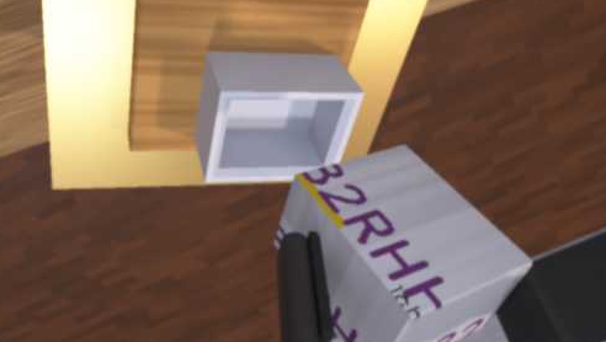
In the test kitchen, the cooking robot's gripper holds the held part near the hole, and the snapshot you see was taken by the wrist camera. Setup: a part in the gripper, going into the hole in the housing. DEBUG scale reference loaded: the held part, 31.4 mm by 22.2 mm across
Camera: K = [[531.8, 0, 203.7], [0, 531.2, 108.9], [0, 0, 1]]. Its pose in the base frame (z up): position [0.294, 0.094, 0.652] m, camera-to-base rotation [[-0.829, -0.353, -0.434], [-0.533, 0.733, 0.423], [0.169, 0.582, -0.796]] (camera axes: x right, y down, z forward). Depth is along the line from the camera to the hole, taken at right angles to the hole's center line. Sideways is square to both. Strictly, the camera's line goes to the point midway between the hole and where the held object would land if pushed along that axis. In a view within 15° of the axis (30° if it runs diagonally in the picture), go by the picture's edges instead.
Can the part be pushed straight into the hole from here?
No. Tilt the part's back end 13° left and 10° to the near side, pivoting on its leading end. Move the part 7.0 mm left and 10.0 mm to the far side. Then guide it straight in.
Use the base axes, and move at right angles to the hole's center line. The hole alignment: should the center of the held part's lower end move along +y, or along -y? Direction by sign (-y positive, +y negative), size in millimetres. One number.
-11.2
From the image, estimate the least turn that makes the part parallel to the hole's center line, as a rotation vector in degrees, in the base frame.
[-5, 15, 0]
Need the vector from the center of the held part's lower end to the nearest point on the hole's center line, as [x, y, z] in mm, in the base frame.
[-4.7, 11.2, 0.0]
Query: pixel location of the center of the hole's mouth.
[282, 139]
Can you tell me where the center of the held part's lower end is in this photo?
[337, 192]
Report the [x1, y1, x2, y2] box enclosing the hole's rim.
[219, 103, 348, 172]
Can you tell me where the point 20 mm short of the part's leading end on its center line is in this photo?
[395, 258]
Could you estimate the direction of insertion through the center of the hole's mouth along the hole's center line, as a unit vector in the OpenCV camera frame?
[-0.17, -0.58, 0.80]
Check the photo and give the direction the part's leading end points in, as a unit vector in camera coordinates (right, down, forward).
[-0.43, -0.58, 0.69]
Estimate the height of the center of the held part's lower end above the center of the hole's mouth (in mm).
35.2 mm
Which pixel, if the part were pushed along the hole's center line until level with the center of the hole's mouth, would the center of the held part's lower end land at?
[292, 106]
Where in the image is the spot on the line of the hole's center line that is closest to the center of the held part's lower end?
[322, 227]
